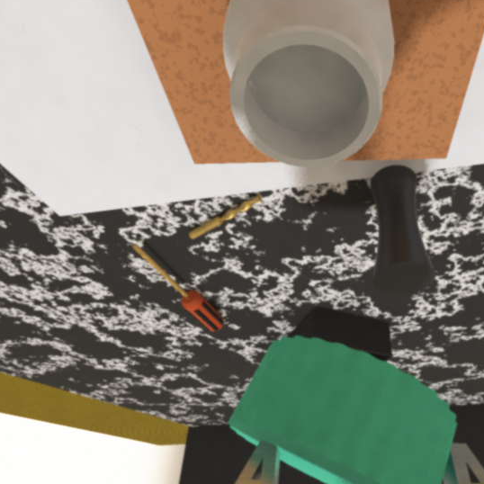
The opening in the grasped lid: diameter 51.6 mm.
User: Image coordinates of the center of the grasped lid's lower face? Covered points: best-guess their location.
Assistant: (356, 390)
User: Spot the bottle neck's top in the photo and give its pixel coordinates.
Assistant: (306, 110)
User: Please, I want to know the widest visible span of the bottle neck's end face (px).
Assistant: 148
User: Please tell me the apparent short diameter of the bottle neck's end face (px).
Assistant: 134
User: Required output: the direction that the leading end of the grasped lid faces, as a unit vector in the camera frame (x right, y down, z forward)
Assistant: [0.40, -0.79, 0.46]
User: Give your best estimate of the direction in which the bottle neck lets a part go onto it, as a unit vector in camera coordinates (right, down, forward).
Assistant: [0.01, -0.88, 0.48]
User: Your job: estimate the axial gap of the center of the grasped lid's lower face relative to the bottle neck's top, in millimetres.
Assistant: 85.9
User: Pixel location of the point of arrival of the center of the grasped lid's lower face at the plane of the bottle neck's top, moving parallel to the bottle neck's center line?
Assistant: (349, 174)
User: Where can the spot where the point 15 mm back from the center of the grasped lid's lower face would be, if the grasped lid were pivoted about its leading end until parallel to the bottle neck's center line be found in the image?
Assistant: (358, 445)
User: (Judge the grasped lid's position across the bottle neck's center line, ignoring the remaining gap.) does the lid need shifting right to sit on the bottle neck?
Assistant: no
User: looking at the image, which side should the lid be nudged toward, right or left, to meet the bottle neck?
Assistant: left
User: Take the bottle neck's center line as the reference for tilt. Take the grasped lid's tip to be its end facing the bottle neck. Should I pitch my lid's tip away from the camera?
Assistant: No.
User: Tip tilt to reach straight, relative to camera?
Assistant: 1.5° toward the camera.
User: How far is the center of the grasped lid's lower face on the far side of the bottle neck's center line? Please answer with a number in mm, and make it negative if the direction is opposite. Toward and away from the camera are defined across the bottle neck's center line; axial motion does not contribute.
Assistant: 27.9
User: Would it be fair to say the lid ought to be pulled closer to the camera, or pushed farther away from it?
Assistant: pulled
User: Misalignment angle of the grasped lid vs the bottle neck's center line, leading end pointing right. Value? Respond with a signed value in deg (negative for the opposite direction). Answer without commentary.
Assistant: 23.0
